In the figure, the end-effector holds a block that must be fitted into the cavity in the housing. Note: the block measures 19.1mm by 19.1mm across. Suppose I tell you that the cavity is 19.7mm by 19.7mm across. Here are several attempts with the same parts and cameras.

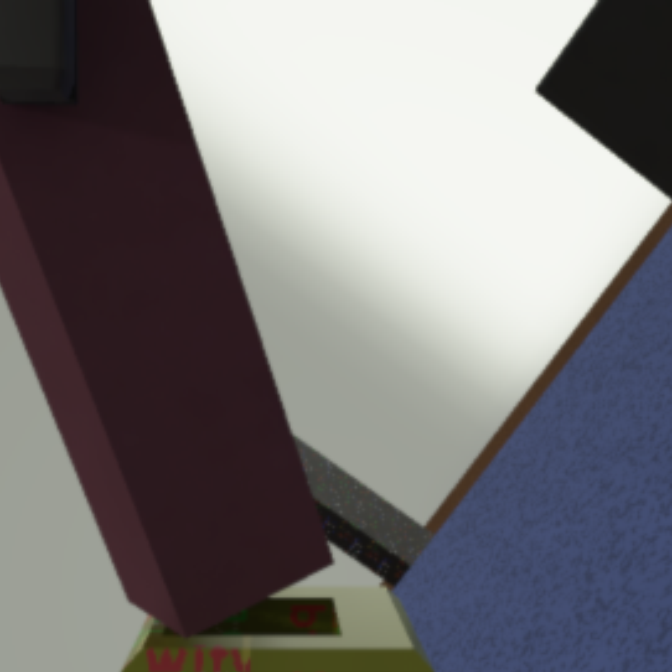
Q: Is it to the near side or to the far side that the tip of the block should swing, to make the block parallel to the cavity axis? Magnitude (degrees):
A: 9.6° to the near side

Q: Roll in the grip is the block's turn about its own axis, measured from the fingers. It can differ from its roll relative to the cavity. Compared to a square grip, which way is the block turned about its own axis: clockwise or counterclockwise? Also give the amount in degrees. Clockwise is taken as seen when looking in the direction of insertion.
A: 24.1° counterclockwise

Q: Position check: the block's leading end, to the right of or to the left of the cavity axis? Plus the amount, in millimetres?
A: 3.0 mm left
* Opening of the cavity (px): (253, 615)
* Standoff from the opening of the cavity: 3.9 mm

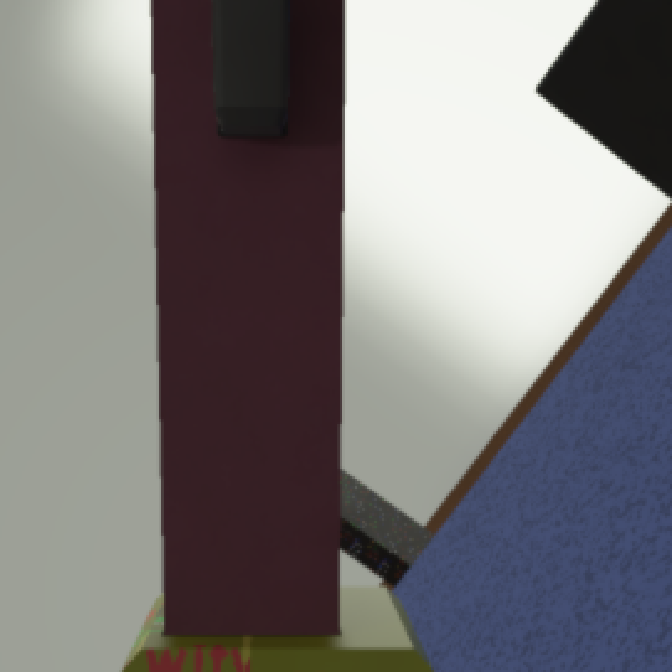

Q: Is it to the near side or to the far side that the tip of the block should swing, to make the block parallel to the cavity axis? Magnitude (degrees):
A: 0.0°

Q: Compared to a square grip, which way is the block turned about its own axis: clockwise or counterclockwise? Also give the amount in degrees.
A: 0.0°

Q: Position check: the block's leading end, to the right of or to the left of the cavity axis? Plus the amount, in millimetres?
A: 0.0 mm
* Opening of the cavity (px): (253, 615)
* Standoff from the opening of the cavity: 0.2 mm

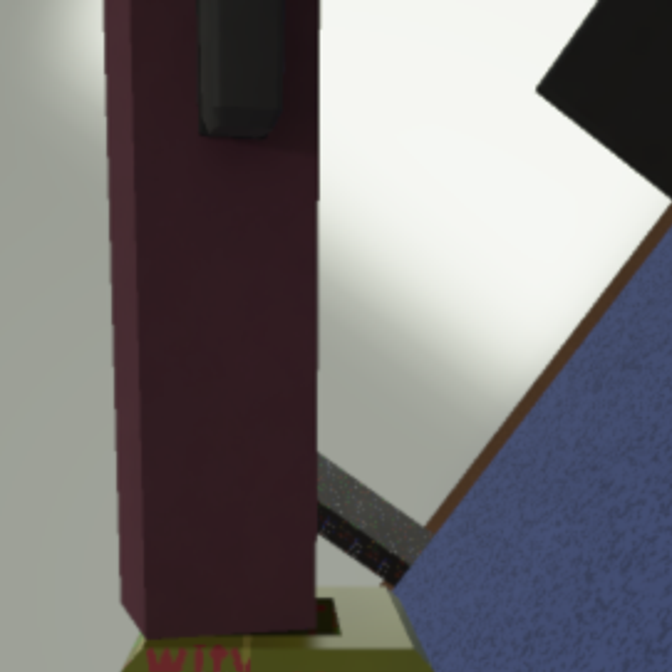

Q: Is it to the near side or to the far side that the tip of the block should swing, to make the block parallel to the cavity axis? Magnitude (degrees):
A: 0.0°

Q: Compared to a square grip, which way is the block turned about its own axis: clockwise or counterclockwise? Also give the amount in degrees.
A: 0.0°

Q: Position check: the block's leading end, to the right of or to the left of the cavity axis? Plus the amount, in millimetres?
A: 4.7 mm left
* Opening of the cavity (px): (253, 615)
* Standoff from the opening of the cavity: 0.2 mm

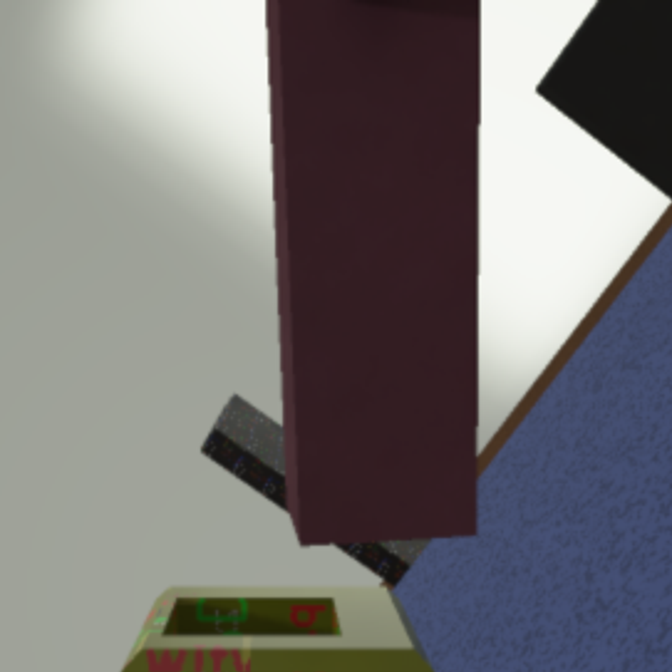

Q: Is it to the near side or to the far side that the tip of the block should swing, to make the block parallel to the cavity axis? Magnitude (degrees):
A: 5.5° to the near side

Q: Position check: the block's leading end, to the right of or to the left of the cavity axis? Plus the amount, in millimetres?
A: 14.1 mm right
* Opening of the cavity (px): (253, 615)
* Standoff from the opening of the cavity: 11.3 mm

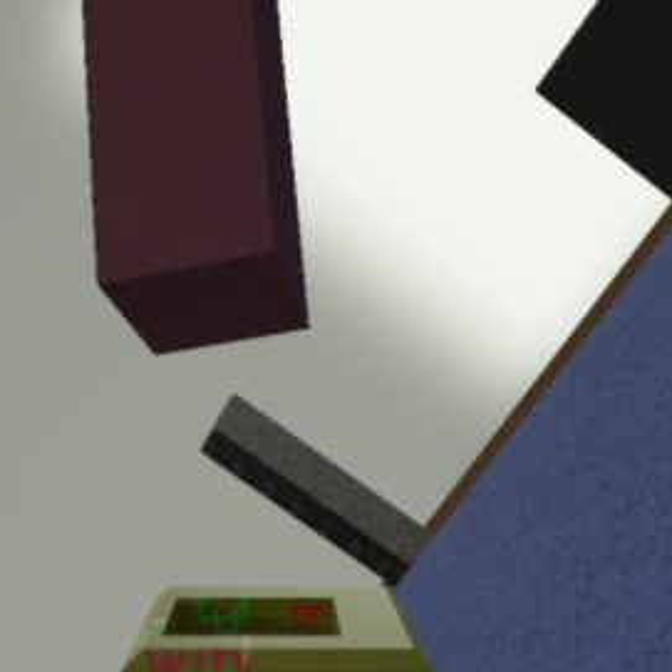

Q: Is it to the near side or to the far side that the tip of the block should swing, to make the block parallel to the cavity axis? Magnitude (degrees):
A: 24.5° to the far side

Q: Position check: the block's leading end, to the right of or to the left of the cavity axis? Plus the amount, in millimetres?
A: 4.7 mm left
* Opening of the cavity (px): (253, 615)
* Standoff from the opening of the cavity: 35.0 mm

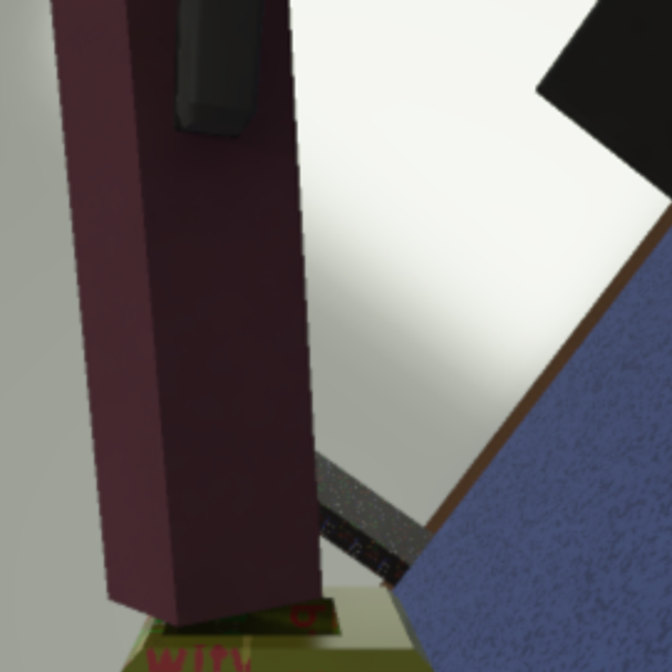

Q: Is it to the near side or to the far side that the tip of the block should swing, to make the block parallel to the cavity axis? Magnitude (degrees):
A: 0.1° to the near side

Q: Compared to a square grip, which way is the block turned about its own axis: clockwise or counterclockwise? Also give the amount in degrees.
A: 13.4° counterclockwise

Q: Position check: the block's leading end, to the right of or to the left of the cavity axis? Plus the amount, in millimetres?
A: 4.8 mm left
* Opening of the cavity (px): (253, 615)
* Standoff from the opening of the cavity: 1.3 mm

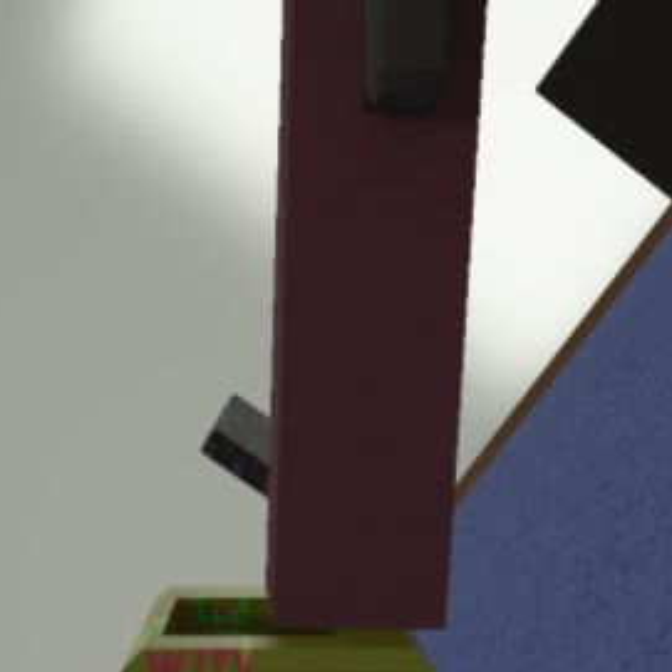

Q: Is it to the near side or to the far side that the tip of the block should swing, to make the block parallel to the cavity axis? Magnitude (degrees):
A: 1.7° to the near side

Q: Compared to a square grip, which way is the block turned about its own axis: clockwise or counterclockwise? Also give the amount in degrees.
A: 2.3° clockwise

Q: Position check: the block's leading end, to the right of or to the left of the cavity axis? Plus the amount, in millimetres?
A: 11.3 mm right
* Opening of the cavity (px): (253, 615)
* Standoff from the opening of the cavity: 0.7 mm

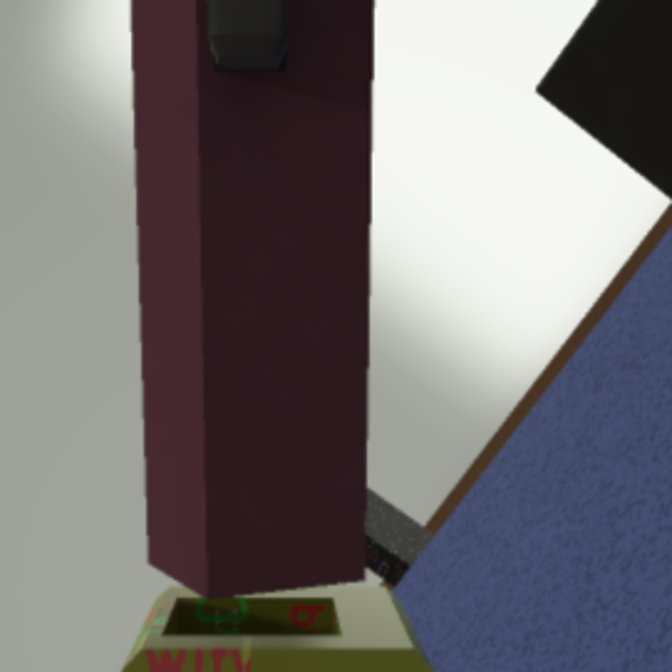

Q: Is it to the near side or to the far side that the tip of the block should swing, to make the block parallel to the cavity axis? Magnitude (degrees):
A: 2.5° to the near side

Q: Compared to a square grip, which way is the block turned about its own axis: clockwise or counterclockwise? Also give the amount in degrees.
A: 25.4° counterclockwise

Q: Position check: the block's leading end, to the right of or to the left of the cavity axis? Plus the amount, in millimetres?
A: 0.0 mm
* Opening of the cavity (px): (253, 615)
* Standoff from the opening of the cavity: 5.2 mm
